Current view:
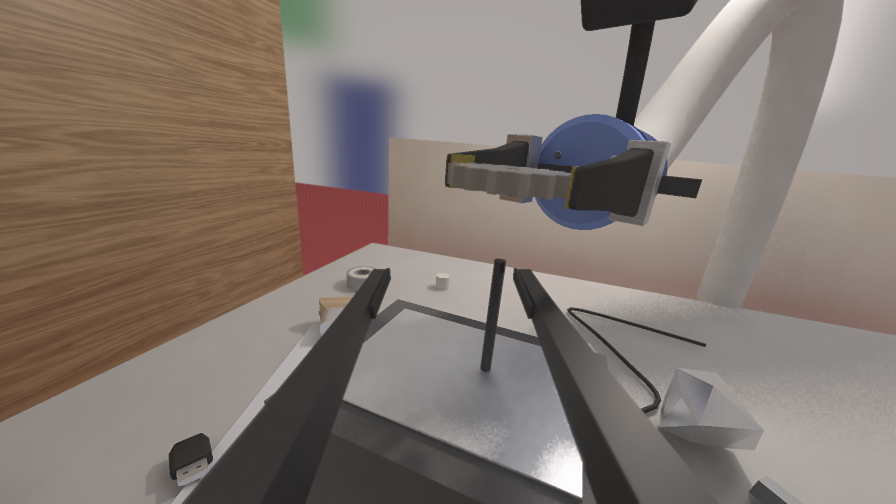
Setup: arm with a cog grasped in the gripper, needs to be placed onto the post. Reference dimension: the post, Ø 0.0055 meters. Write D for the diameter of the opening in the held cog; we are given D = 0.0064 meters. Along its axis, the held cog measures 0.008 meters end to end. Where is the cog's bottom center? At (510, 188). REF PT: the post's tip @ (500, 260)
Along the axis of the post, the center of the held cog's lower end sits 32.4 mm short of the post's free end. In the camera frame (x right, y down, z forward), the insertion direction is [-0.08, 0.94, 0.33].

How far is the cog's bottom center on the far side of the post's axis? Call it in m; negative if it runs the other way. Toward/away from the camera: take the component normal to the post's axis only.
0.0000
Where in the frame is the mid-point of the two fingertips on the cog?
(503, 178)
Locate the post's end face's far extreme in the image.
(500, 258)
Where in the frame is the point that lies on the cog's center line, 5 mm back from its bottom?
(511, 175)
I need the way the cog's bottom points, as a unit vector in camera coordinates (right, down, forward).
[-0.08, 0.94, 0.33]
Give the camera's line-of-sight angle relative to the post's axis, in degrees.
71.0°
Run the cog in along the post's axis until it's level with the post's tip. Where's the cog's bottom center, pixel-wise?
(500, 260)
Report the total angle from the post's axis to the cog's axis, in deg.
0.0°
